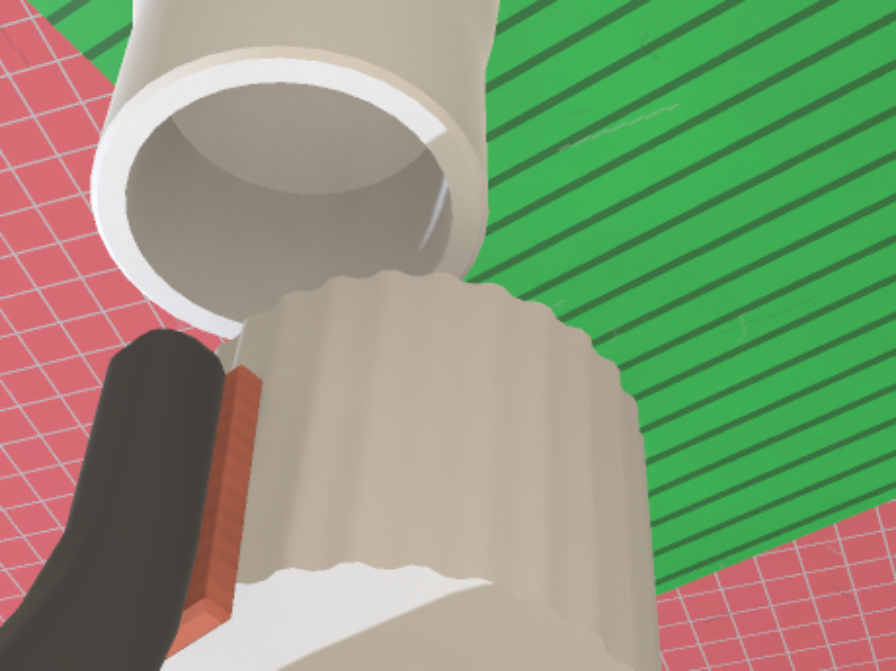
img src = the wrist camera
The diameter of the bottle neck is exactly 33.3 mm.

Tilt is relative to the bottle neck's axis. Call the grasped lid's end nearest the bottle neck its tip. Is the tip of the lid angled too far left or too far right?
Too far right

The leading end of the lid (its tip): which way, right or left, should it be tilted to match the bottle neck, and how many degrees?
Left, 3°

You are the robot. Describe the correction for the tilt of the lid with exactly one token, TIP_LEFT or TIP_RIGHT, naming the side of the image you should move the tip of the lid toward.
TIP_LEFT

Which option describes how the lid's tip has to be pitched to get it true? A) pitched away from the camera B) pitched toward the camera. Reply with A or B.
B

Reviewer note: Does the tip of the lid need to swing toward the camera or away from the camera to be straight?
The tip needs to swing 4° toward the camera.

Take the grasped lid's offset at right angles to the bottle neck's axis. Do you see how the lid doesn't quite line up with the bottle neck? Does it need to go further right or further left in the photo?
It needs to go further left.

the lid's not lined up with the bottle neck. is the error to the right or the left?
to the right

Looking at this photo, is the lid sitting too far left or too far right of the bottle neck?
It's sitting too far right.

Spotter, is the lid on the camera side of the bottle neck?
No
